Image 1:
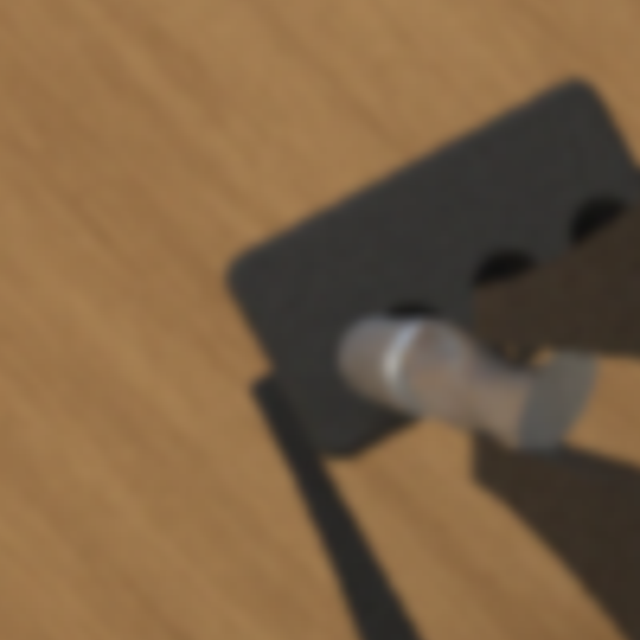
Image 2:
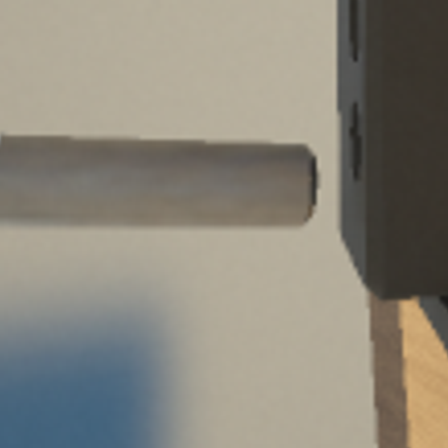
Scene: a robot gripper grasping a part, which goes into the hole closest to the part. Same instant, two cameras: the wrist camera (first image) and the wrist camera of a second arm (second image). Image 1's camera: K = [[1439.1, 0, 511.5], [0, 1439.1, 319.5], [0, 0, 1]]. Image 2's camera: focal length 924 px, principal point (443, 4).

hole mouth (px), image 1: (411, 341)
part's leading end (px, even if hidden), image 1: (377, 357)
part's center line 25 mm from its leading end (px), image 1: (407, 364)
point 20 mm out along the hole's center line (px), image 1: (418, 336)
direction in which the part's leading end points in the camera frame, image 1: [-0.26, -0.01, 0.97]
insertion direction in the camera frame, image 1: [-0.12, 0.05, 0.99]
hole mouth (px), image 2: (355, 141)
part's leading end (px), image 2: (310, 185)
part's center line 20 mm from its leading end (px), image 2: (171, 183)
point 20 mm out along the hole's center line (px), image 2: (218, 147)
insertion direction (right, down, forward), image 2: [0.97, -0.01, 0.22]
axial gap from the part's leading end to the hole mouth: 7 mm
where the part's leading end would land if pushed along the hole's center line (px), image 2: (355, 183)
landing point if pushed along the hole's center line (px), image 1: (376, 358)

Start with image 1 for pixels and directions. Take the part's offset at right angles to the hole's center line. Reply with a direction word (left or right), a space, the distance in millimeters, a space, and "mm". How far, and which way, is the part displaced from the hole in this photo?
left 6 mm

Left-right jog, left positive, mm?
-6 mm

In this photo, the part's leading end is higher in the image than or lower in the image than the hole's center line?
lower

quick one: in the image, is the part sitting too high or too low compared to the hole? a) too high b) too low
b

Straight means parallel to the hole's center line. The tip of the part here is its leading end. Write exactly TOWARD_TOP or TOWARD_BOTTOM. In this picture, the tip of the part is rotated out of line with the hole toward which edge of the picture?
TOWARD_TOP

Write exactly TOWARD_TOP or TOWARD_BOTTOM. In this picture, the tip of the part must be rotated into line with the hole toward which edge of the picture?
TOWARD_BOTTOM

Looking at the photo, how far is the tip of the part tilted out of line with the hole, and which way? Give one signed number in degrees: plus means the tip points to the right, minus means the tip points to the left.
-8°

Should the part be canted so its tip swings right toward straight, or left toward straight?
Right
